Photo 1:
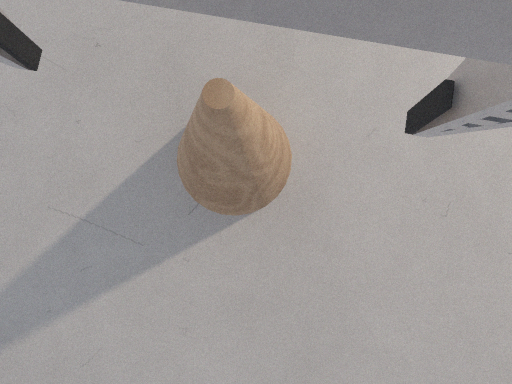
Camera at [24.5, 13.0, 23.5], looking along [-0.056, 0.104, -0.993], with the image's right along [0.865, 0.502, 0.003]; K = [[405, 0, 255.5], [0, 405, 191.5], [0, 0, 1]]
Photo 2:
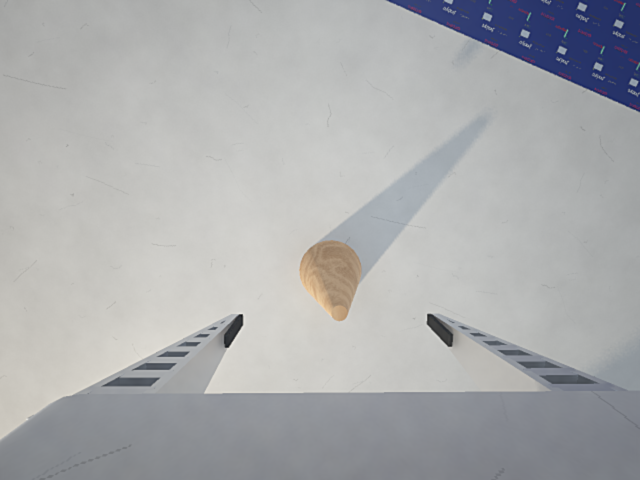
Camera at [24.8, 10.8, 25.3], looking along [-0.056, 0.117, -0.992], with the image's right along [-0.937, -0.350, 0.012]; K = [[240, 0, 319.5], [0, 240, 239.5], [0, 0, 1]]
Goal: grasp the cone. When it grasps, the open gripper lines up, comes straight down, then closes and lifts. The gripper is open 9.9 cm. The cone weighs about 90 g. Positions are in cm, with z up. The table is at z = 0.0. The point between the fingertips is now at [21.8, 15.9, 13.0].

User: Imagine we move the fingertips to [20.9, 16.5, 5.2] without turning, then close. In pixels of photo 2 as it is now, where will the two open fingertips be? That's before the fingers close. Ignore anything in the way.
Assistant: [278, 286] and [392, 286]

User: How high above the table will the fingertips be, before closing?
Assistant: 5.2 cm

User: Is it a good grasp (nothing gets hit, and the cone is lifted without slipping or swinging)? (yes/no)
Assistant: yes

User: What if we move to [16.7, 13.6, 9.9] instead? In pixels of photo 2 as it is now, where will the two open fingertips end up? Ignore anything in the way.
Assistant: [341, 290] and [487, 290]

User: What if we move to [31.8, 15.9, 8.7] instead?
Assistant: [125, 243] and [267, 243]
